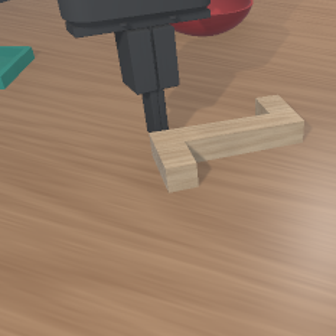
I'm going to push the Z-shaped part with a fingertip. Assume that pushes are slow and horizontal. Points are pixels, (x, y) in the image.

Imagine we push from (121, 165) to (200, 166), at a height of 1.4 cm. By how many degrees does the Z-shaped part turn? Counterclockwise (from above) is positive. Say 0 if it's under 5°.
17
